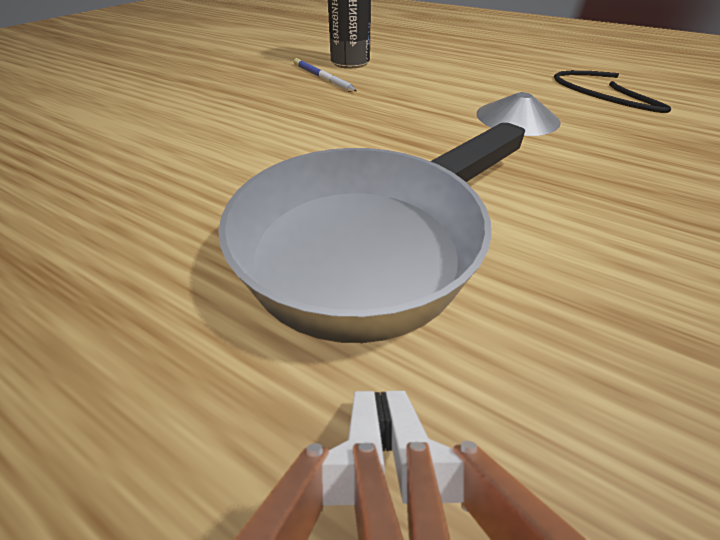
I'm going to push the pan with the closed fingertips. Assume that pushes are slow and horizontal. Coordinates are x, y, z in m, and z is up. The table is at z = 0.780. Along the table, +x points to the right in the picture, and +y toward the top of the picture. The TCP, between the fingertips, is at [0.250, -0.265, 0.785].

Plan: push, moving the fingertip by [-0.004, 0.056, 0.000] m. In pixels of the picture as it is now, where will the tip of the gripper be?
[369, 305]

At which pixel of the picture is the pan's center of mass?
[365, 236]

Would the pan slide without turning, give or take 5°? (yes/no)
yes

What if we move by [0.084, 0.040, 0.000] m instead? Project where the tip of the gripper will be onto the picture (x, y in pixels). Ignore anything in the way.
[541, 329]
